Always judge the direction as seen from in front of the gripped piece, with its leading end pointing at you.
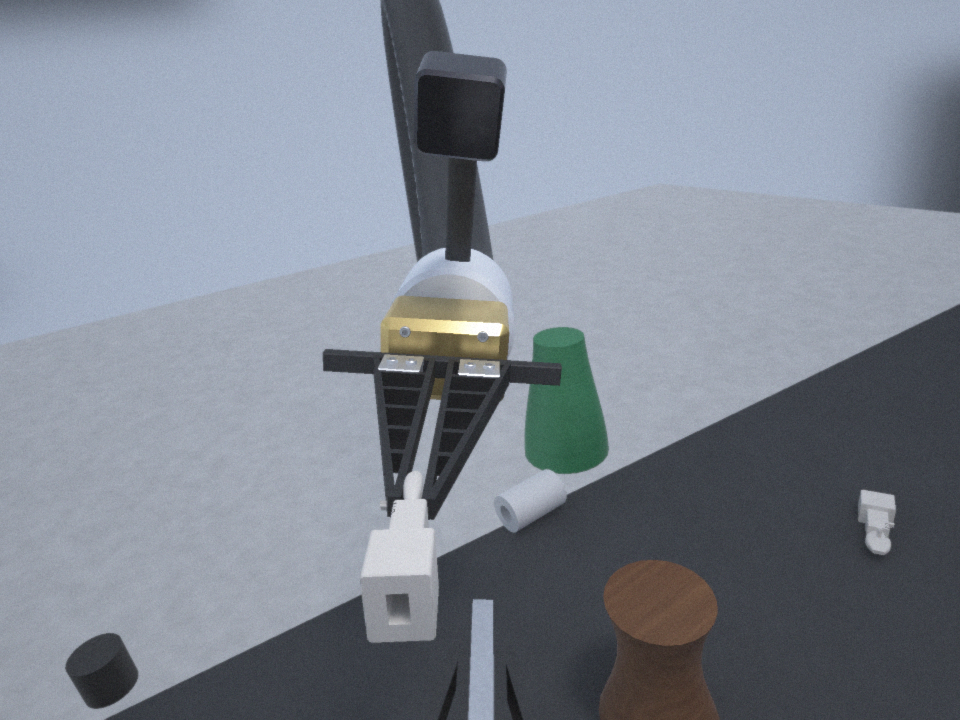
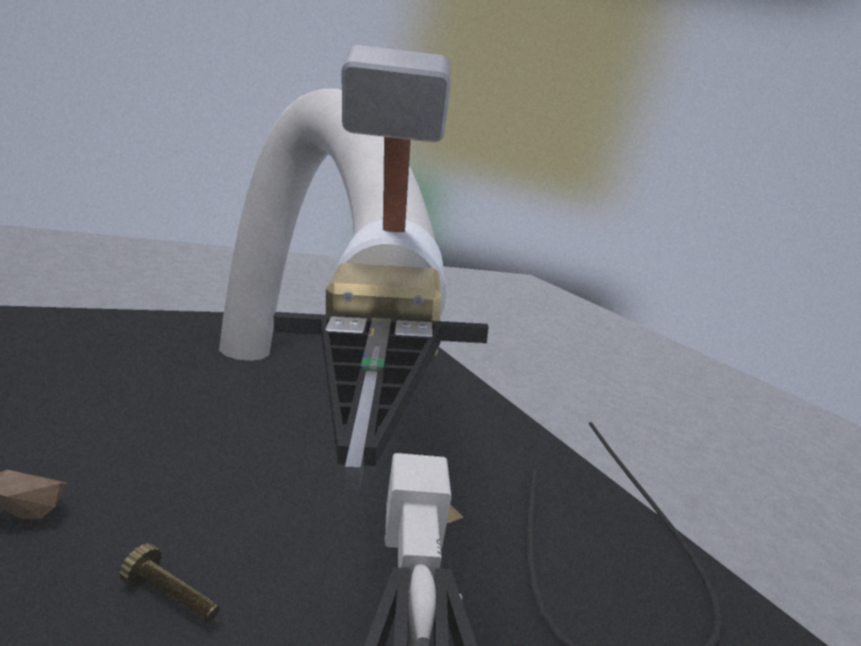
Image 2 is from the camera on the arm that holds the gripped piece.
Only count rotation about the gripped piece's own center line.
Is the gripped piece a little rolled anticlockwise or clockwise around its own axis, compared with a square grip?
anticlockwise
